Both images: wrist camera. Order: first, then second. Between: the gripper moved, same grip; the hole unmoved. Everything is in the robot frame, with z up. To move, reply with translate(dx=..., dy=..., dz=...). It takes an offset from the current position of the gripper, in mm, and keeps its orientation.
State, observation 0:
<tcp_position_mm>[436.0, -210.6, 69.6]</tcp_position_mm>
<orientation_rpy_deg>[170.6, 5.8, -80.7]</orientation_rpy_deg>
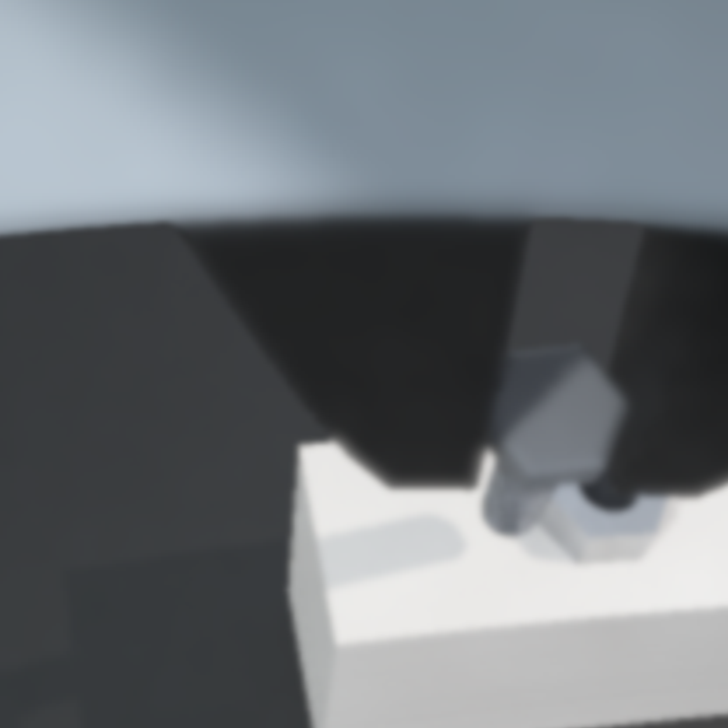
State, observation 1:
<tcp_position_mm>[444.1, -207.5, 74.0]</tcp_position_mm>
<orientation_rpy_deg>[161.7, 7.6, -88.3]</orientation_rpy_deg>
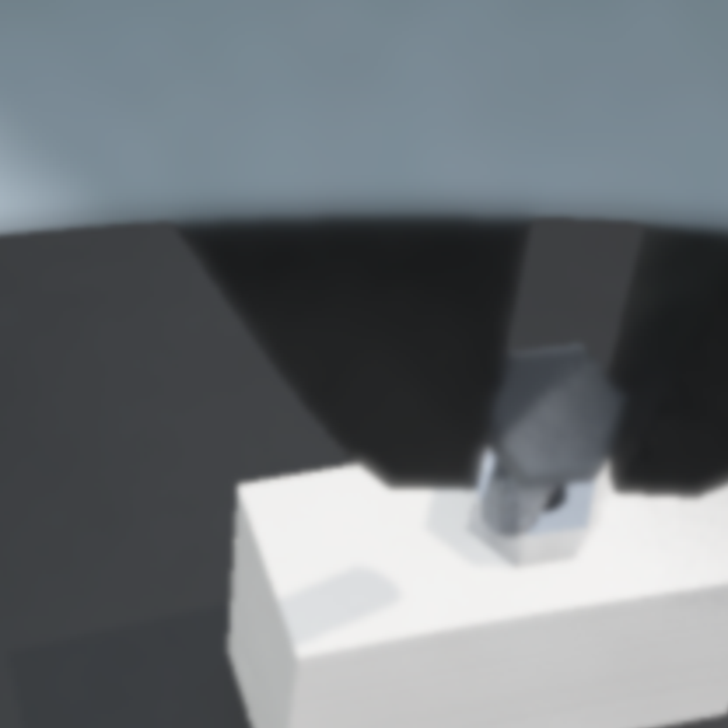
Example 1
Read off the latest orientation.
[161.7, 7.6, -88.3]
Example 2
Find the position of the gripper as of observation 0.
[436.0, -210.6, 69.6]
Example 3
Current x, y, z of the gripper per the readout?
[444.1, -207.5, 74.0]
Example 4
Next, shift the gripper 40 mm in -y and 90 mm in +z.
translate(dx=0.0, dy=-40.0, dz=90.0)
